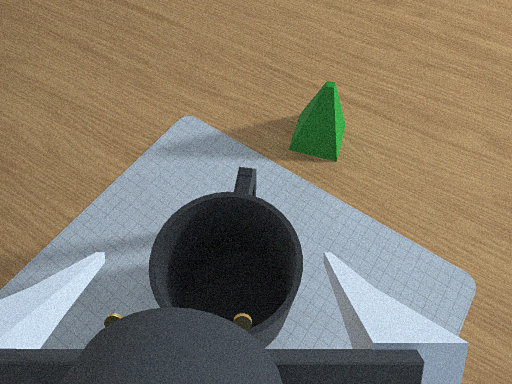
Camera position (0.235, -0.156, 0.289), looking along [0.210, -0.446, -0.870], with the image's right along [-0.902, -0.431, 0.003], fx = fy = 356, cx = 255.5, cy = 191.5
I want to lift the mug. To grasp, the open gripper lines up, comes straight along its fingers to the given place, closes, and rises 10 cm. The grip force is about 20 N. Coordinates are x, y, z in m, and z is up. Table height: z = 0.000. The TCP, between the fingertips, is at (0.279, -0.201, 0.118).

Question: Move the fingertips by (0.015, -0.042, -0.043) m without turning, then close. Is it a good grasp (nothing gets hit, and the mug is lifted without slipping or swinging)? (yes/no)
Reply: yes

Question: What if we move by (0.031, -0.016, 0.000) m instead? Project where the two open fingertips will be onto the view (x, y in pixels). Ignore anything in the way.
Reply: (77, 206) and (280, 207)

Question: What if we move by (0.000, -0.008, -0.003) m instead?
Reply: (116, 244) and (328, 244)
